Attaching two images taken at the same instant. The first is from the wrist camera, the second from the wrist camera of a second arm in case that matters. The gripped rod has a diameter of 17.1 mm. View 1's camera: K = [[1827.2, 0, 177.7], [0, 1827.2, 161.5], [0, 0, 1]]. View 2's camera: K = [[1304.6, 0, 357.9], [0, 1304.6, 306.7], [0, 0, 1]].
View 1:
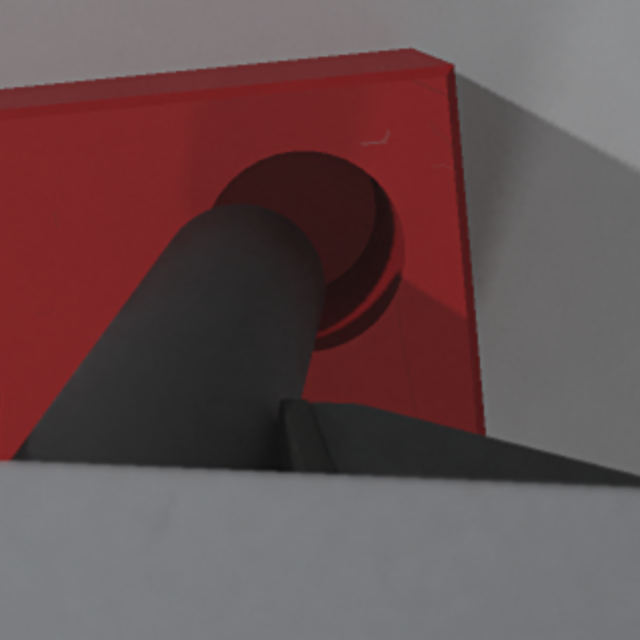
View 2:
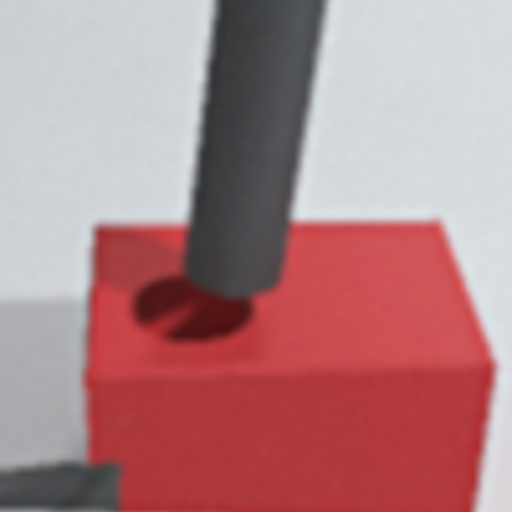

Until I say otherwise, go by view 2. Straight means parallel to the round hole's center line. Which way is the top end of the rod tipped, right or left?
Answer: It's tipped right.
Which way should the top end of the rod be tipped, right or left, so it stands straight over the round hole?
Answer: It should be tipped left.
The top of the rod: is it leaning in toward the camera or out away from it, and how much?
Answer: Out away from the camera, 2 degrees
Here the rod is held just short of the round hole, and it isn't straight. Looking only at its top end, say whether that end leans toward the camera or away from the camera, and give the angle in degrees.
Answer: Away from the camera, 2°
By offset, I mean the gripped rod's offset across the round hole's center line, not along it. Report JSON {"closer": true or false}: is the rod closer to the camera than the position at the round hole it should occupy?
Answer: {"closer": false}
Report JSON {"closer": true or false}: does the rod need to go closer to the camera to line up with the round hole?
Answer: {"closer": true}
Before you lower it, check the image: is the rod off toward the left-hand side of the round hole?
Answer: No
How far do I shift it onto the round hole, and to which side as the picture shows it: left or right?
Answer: 6.7 mm to the left
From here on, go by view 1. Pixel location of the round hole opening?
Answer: (303, 252)
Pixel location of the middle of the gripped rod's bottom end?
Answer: (241, 286)
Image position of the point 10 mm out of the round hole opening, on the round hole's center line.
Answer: (308, 267)
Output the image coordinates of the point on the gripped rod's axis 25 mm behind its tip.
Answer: (213, 346)
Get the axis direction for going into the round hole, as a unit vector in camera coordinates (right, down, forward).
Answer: [0.02, -0.10, 0.99]
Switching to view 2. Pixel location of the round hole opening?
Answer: (192, 307)
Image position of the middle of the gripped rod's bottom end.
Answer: (232, 270)
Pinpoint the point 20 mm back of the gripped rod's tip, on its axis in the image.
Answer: (248, 162)
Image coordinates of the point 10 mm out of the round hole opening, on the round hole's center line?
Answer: (191, 255)
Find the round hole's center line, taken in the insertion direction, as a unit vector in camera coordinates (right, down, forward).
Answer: [-0.06, 0.83, 0.55]
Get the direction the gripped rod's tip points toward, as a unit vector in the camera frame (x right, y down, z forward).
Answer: [-0.17, 0.85, 0.50]
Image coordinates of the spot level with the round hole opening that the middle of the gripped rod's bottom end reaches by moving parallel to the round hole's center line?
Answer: (232, 299)
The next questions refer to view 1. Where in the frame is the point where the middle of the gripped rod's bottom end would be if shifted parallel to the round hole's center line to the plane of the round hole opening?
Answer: (240, 277)
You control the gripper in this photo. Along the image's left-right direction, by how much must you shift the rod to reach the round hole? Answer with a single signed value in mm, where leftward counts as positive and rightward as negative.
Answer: -6.5 mm
